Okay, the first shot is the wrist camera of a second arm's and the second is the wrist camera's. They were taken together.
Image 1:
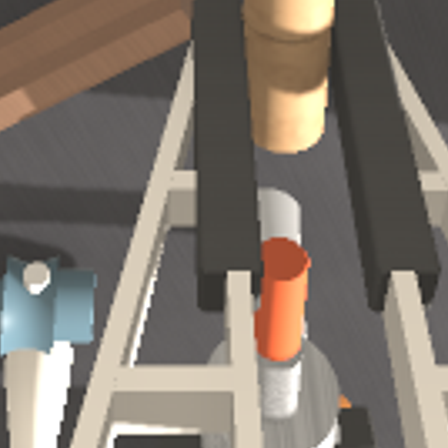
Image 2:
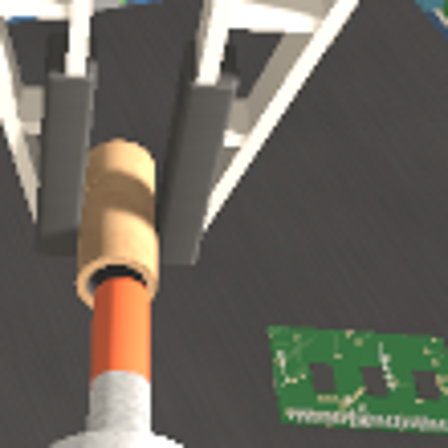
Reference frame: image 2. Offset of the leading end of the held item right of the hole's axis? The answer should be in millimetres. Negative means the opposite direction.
+0.5
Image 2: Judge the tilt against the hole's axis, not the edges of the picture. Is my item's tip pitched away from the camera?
No.
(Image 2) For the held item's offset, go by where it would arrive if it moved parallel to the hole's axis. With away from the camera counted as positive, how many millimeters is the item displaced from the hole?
-9.8 mm
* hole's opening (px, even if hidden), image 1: (280, 122)
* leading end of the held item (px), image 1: (281, 258)
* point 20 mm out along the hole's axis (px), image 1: (273, 244)
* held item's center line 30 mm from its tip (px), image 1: (269, 413)
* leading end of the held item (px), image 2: (120, 295)
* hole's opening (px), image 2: (116, 285)
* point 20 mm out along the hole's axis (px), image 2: (114, 406)
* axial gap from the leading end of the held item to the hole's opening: 11.6 mm
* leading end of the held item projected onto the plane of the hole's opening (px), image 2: (121, 228)
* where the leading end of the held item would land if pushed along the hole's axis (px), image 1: (286, 182)
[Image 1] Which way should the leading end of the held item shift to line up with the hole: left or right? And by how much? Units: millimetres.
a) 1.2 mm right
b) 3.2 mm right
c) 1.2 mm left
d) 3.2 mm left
c
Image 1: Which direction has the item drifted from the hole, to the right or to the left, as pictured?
It has drifted to the right.
